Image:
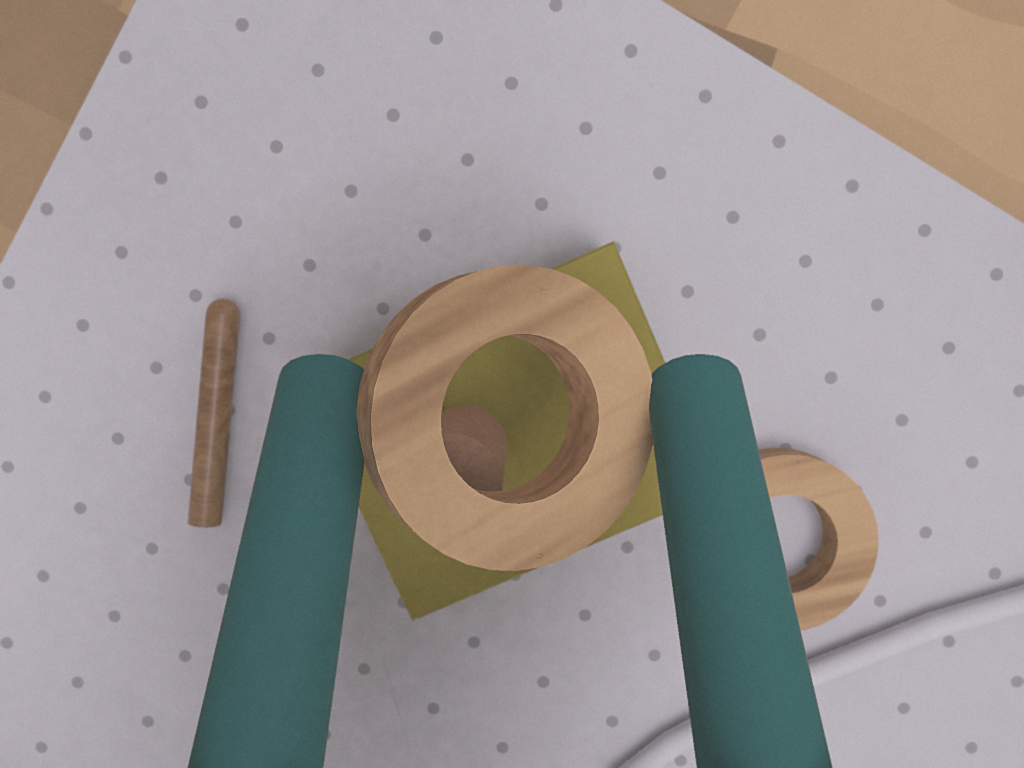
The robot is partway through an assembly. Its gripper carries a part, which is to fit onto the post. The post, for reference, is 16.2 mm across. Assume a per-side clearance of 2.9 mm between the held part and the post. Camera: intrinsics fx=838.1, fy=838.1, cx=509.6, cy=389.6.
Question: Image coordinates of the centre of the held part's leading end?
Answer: (497, 413)
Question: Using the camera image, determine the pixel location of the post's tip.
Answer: (450, 484)
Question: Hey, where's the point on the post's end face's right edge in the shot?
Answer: (502, 484)
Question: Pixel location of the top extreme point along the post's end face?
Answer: (450, 433)
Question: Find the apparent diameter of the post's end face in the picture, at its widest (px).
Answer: 104 px
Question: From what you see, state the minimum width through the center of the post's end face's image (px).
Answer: 101 px
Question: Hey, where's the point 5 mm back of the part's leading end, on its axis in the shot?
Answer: (510, 416)
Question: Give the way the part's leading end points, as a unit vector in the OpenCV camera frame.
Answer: [-0.36, -0.05, 0.93]
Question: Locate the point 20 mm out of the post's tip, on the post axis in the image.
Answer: (438, 517)
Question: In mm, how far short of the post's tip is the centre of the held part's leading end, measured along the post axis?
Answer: Can't tell exactly from nearly end-on: roughly 6 to 20 mm. A look from the side would help.
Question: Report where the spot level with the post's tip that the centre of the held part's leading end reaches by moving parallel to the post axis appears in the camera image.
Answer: (499, 402)
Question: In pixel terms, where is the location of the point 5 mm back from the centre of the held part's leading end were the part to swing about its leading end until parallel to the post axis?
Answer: (496, 418)
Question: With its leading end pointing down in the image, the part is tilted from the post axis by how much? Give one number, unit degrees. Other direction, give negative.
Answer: 3
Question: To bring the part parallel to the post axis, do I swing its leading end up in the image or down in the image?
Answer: Up
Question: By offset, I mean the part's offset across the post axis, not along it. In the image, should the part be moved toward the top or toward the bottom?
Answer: Bottom
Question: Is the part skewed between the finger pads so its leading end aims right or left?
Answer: Left
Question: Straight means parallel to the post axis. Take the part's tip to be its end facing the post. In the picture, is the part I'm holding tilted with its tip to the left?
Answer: Yes
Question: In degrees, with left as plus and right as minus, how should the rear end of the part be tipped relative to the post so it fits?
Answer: +22°
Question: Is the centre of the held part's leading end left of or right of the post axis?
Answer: Right
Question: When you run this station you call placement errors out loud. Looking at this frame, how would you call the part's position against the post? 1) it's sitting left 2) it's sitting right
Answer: 2
